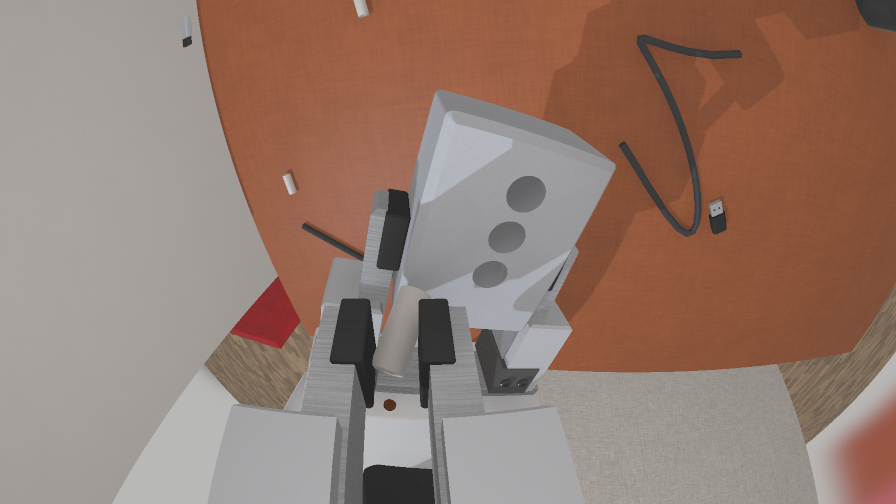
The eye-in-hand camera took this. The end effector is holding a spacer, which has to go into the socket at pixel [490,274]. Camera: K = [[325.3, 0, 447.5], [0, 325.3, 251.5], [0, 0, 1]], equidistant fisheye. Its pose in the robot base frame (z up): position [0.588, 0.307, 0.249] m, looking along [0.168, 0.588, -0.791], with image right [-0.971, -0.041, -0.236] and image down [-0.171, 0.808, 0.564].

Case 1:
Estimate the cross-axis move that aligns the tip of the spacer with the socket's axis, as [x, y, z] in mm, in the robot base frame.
[-19.0, -2.4, -7.0]
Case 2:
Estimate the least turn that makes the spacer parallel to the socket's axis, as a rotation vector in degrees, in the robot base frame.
[21, -23, 8]
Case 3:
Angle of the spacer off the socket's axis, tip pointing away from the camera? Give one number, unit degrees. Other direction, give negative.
-19
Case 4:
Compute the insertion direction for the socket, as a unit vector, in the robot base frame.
[0.35, -0.03, -0.94]
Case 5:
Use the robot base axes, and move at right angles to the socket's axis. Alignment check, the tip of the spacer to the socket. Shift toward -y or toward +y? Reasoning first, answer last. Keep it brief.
Move to the right ≈ 20.3 mm, along [-0.92, -0.19, -0.34]
Move further from the camera ≈ 1.4 mm, along [-0.17, 0.98, -0.09]
y: 20.3 × -0.19 + 1.4 × 0.98 = -2.5 mm
So: -y
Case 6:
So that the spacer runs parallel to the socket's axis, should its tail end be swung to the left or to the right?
right
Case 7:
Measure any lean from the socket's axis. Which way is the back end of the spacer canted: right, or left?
It's canted left.
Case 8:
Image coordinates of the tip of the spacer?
x=415, y=293
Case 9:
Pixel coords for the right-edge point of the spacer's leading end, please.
x=431, y=297
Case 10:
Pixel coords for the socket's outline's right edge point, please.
x=507, y=271
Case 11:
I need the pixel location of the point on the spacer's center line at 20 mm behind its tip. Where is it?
x=388, y=365
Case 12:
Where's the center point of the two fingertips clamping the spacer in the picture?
x=395, y=327
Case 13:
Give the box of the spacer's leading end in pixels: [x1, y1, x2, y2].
[400, 285, 431, 301]
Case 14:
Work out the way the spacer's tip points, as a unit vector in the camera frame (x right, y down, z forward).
[0.29, -0.83, 0.48]
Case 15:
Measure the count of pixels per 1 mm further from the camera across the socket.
2.7
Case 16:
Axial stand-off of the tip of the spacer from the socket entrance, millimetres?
3.3 mm
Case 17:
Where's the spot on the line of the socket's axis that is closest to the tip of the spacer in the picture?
x=492, y=283
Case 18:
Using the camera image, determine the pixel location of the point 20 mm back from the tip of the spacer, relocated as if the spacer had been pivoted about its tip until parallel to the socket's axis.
x=419, y=357
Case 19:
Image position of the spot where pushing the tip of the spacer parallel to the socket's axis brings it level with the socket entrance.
x=415, y=285
